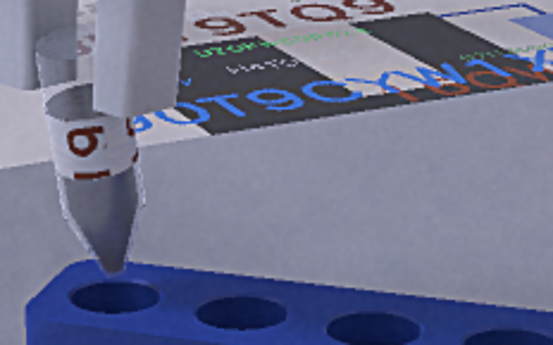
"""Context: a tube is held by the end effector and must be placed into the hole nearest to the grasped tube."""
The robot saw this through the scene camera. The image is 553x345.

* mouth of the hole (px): (115, 295)
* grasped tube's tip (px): (114, 272)
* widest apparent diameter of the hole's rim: 89 px
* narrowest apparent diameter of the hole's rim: 34 px
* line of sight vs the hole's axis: 68 degrees
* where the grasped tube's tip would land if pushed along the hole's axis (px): (114, 288)
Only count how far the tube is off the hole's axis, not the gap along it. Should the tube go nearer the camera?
Yes
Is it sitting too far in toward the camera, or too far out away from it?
Too far out away from it
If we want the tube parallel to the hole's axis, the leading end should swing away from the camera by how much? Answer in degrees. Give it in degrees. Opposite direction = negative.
-7
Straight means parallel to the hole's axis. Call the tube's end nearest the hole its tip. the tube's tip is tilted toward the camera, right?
no
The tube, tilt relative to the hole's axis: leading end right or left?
right
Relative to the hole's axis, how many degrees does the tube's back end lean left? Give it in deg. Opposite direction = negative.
7
